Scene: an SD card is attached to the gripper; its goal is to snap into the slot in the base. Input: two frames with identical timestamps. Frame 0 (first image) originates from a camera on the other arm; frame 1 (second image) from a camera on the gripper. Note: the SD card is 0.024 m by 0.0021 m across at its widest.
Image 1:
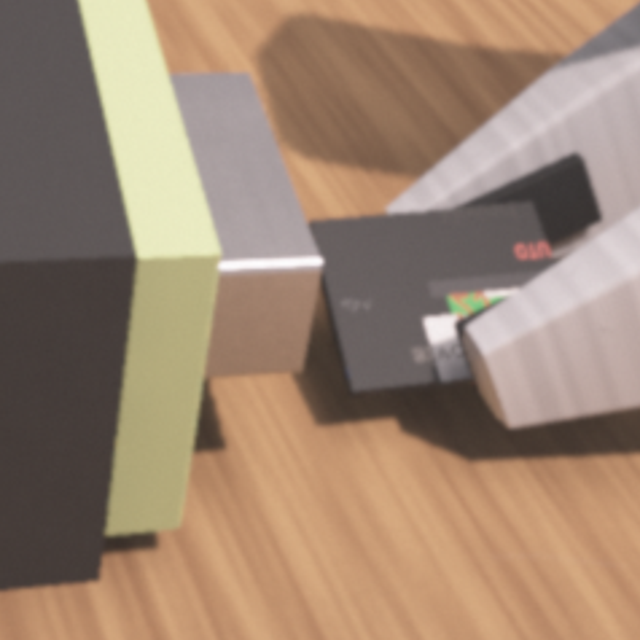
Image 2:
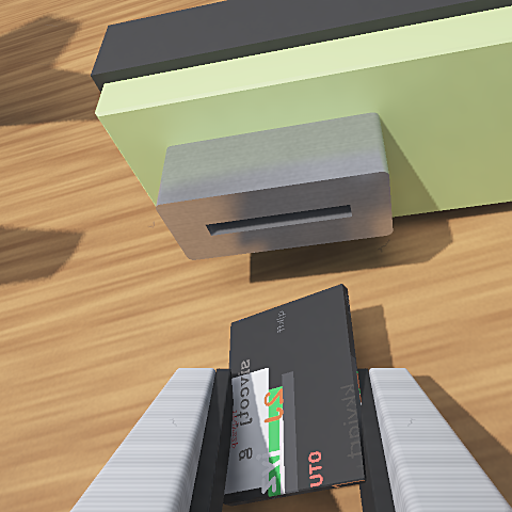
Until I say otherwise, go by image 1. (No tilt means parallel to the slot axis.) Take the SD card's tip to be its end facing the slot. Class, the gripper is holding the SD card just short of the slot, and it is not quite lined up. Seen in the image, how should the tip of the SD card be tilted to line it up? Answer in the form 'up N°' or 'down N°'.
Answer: up 2.3°
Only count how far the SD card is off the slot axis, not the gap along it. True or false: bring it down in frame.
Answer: False
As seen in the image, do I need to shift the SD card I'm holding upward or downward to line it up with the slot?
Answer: upward
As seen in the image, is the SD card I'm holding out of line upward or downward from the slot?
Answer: downward
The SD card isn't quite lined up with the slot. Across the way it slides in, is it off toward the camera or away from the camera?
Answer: away
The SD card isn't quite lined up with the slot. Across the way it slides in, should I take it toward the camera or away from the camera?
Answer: toward
